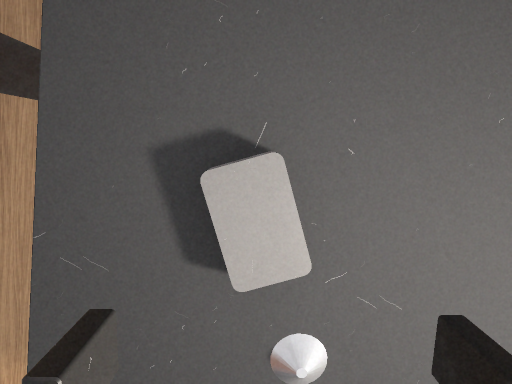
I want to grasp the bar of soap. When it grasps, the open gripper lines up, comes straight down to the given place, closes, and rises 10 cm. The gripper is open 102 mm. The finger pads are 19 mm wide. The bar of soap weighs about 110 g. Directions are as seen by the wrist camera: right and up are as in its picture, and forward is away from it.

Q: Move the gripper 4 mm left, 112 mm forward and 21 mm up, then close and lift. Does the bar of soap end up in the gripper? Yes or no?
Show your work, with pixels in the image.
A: Open fingertips: (184, 231) and (335, 234)
Their height above the table: 29 mm
Way in: clear.
Between the pads: nothing. They close 3 mm short of it.
Answer: No

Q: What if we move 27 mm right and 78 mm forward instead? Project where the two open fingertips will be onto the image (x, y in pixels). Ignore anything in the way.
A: (225, 276) and (405, 279)

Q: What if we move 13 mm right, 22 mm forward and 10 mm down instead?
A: (174, 339) and (434, 343)

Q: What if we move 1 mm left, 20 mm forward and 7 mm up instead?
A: (136, 297) and (401, 301)
